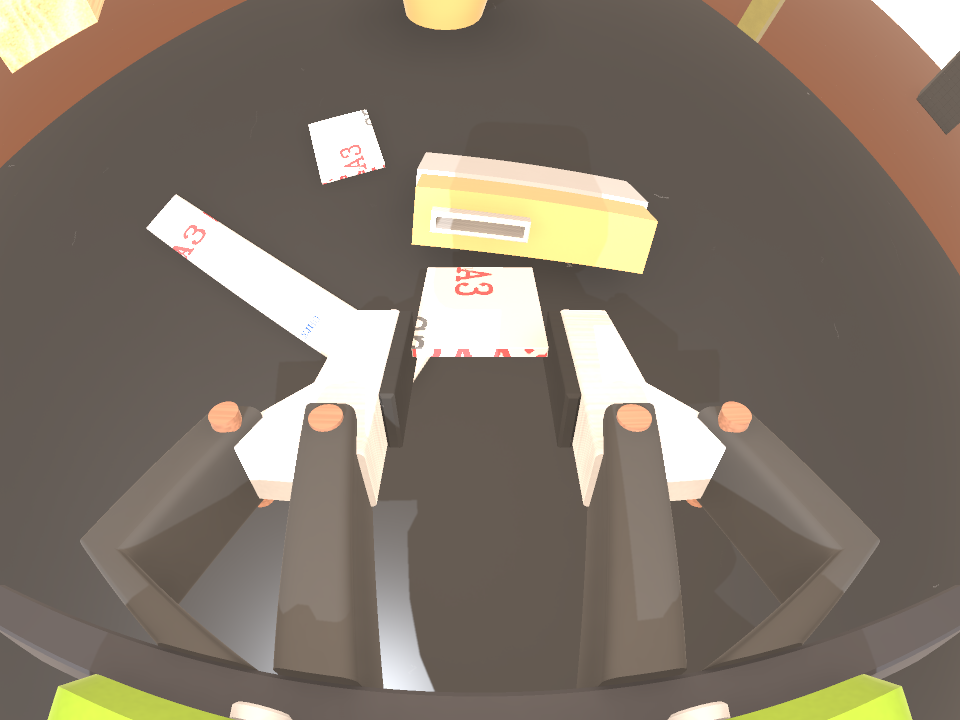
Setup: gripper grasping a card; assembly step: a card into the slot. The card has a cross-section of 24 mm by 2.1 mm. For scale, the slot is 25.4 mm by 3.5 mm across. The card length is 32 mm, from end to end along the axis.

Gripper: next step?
Roll the card 7° clockwise, as seen from its back end. Then guide it straight in.
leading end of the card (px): [479, 270]
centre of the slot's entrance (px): [480, 227]
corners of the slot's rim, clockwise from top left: [436, 216], [525, 226], [523, 238], [435, 228]
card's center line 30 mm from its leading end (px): [479, 346]
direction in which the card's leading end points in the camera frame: [0.00, -0.60, 0.80]
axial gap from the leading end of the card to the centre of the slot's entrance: 29.5 mm
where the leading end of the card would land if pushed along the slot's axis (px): [479, 226]
